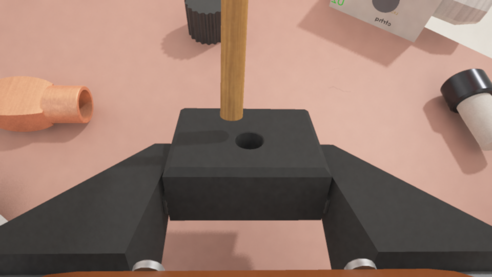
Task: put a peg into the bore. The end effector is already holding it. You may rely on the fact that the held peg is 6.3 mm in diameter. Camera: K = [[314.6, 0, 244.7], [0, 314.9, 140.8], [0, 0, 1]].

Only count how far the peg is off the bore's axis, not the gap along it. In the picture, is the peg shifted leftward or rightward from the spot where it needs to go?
It's shifted leftward.
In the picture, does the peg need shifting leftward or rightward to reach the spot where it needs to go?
It needs shifting rightward.
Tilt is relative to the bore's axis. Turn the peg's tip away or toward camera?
away
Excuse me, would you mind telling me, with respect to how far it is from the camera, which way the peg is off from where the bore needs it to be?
Too far from the camera
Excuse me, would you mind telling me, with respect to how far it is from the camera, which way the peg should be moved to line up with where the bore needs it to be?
Nearer the camera
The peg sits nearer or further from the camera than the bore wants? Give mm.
Further, 3 mm.
